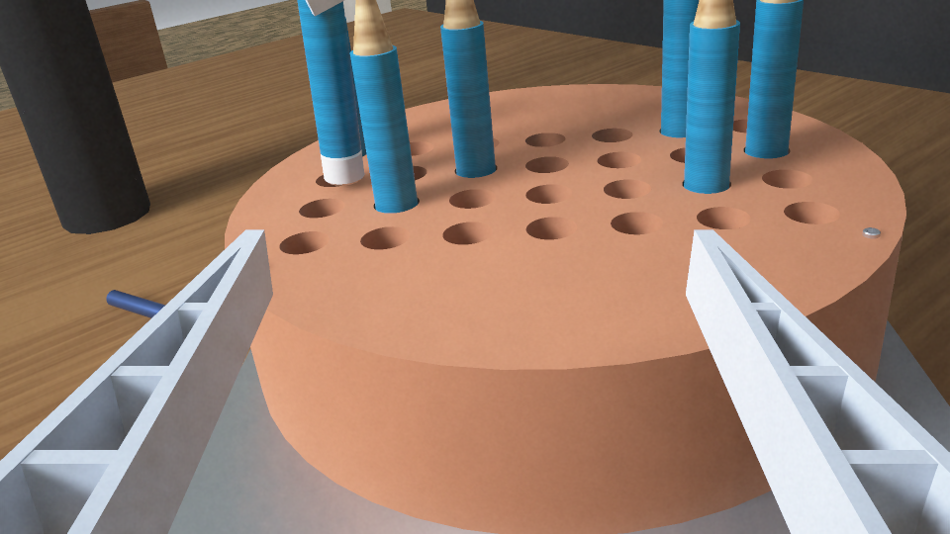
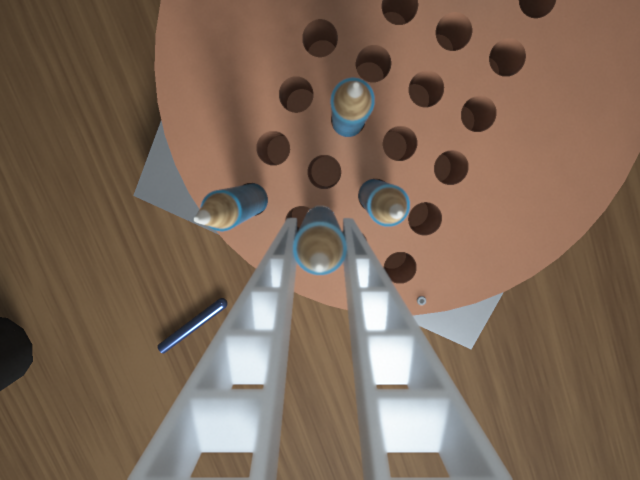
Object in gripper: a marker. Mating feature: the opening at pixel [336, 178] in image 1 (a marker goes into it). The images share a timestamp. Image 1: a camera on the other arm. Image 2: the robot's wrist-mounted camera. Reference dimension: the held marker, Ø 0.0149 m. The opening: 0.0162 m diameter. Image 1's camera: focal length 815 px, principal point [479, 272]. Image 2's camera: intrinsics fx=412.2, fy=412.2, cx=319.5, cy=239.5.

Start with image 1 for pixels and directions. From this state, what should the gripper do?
Tilt the marker's back end 2 deg left, pivoting on its leading end. Shift the marker 3 mm left and 9 mm farther from the camera. Then guide it straight in.
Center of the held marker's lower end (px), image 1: [344, 178]
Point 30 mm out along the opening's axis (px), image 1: [322, 102]
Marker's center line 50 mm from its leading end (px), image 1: [326, 43]
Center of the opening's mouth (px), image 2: [301, 222]
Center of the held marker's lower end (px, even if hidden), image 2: [320, 220]
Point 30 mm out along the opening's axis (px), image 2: [295, 231]
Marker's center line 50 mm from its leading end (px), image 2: [320, 233]
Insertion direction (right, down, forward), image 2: [0.04, -0.17, 0.98]
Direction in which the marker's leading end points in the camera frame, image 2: [0.00, -0.14, 0.99]
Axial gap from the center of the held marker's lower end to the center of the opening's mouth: 3 mm
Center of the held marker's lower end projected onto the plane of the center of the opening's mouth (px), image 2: [320, 219]
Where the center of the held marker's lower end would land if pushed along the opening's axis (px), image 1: [346, 185]
